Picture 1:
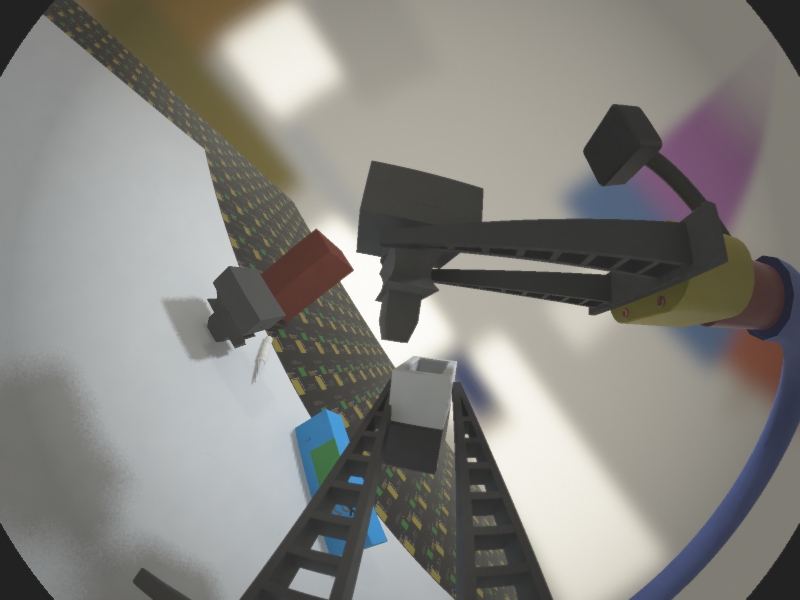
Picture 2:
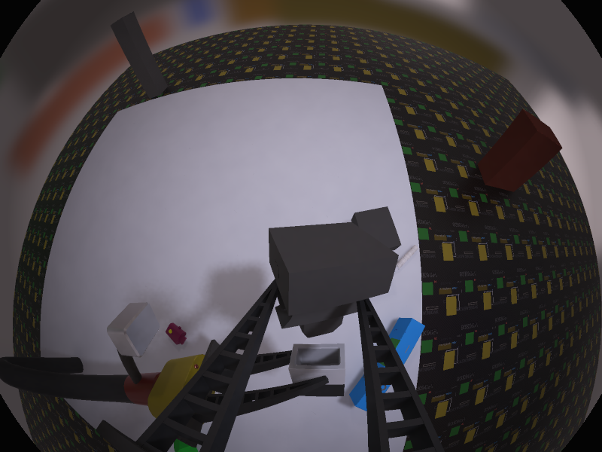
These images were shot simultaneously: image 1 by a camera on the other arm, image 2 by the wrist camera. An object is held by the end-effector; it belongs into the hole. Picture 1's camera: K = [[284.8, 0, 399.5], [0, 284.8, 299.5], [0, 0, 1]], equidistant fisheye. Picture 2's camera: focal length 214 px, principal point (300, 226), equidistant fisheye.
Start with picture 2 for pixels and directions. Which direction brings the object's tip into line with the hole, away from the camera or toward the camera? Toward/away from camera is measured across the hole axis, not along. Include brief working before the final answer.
Picture 2: tip at (318, 330), hole at (317, 356)
Picture 1: tip at (393, 341), hole at (428, 364)
Let g be the gap along the axis, d the offset away from picture 2's camera, and s the offset to the right in picture 2
s ≈ 2.2 mm
In picture 2 it looks 19.1 mm out along the axis: 0.59 g + 0.81 d - 0.01 s = 19.1
In picture 1 it looks 8.9 mm out along the axis: 0.98 g + 0.2 s = 8.9
Solving: g = 8.6 mm, d = 17.3 mm
=> toward
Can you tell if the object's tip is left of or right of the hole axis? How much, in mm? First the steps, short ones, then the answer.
Tip at (318, 330), hole at (317, 356)
Gap along the axis ≈ 8.6 mm
Pushed straight in, it lands at (319, 337)
Its miss has a component of 3.1 px right
Scale that way ≈ 1.4 px/mm
Offset = 3.1 / 1.4 = 2.2 mm
=> 2.2 mm right
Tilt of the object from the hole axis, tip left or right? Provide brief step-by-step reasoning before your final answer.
Tip at (318, 330)
50 mm back along its center line: (325, 274)
If it were straight, that would be at (312, 273)
The difference has a component of 12.6 px right
At about 1.68 px/mm, that's 12.6 / 1.68 = 7.5 mm
Its back end leans asin(7.5 / 50) = 9° that way, so its tip points left
=> left
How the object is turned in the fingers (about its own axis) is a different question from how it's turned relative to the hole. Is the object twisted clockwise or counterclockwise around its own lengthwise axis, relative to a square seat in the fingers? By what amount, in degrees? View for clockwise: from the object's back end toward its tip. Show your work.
Across its tip, its midline runs from (305, 333) to (330, 327)
Square in the fingers, that would run from (304, 329) to (331, 331)
So it's rolled about 24° counterclockwise
=> 24° counterclockwise
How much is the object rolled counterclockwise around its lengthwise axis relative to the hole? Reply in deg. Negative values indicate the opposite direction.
24
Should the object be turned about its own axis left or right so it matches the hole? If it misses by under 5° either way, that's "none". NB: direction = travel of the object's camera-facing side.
left
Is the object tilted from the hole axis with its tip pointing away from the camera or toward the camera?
away
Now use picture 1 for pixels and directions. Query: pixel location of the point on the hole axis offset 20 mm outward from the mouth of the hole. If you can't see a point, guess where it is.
(433, 321)
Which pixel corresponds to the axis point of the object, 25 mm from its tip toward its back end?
(401, 288)
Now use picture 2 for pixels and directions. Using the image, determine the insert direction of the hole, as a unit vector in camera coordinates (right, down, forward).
[0.11, 0.94, 0.32]
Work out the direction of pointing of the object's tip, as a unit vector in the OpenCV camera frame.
[-0.04, 0.93, 0.35]
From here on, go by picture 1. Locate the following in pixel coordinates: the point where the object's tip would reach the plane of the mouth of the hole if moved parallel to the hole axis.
(391, 359)
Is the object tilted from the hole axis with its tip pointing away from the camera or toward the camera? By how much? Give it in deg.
8° toward
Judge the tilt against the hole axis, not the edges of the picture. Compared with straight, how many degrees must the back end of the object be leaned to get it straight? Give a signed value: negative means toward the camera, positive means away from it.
-8°
